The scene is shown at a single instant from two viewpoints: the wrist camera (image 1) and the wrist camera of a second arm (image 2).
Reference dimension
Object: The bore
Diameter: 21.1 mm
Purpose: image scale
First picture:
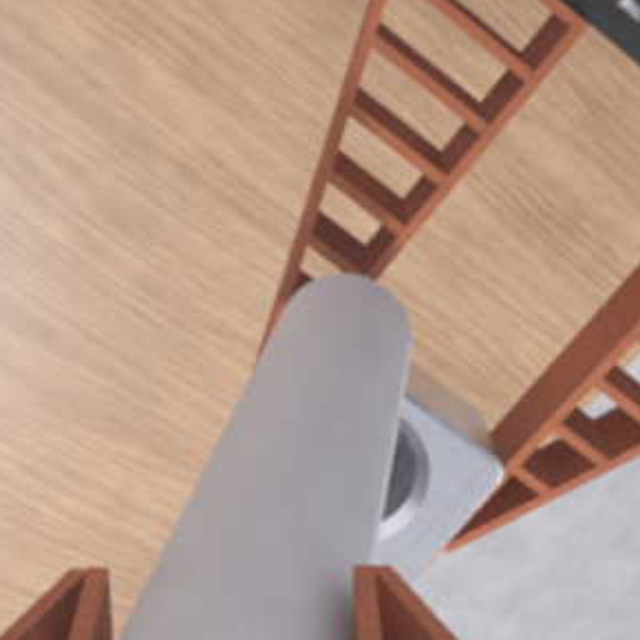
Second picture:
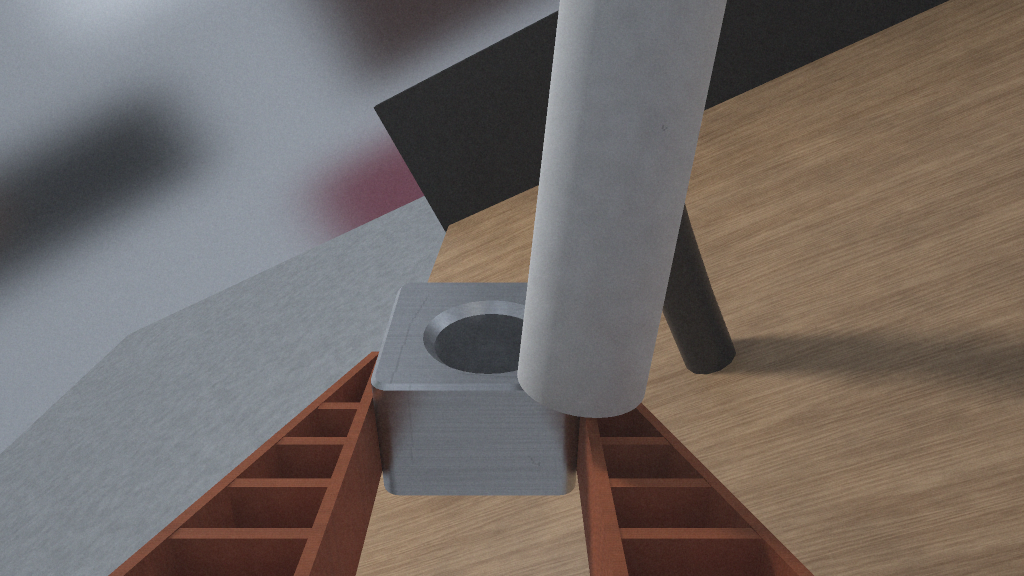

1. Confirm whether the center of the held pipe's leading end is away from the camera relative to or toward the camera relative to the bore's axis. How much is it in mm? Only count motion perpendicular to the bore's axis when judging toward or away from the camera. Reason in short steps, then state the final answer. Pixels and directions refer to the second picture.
The second picture: tip at (580, 380), bore at (490, 333)
The first picture: tip at (344, 339), bore at (352, 474)
Let g be the gap along the axis, d the offset away from the second picture's camera, and s the offset to the right in the second picture
s ≈ 16.0 mm
In the second picture it looks -7.8 mm out along the axis: 0.84 g + 0.54 d - 0.04 s = -7.8
In the first picture it looks 1.1 mm across the axis (right is positive): -0.72 d - 0.7 s = 1.1
Solving: g = 2.5 mm, d = -17.1 mm
Answer: toward, 17.1 mm
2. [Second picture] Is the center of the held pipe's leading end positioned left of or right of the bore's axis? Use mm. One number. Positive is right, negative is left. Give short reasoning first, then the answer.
Tip at (580, 380), bore at (490, 333)
Gap along the axis ≈ 2.4 mm
Pushed straight in, it lands at (580, 392)
Its miss has a component of 90.6 px right
Scale that way ≈ 5.68 px/mm
Offset = 90.6 / 5.68 = 16.0 mm
Answer: +16.0
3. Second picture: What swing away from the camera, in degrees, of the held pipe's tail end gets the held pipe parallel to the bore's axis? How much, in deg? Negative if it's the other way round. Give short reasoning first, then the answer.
If it were straight, the held pipe would be seen about 53° from end-on
It's seen about 59° from end-on
Its tail end leans 59 - 53 = 6° away from the camera, so its tip points toward the camera
Answer: -6
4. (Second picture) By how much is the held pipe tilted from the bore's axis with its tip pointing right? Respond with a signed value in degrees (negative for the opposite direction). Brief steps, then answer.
Tip at (580, 380)
50 mm back along its center line: (632, 57)
If it were straight, that would be at (600, 60)
The difference has a component of 35.4 px right
At about 7.77 px/mm, that's 35.4 / 7.77 = 4.6 mm
Its tail end leans asin(4.6 / 50) = 5° that way, so its tip points left
Answer: -5
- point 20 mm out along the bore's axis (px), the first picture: (357, 523)
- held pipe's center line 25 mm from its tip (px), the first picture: (327, 390)
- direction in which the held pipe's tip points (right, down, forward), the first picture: [0.13, -0.34, 0.93]
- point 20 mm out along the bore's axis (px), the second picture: (488, 236)
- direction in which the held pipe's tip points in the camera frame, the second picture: [-0.09, 0.91, 0.41]
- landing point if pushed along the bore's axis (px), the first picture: (344, 335)
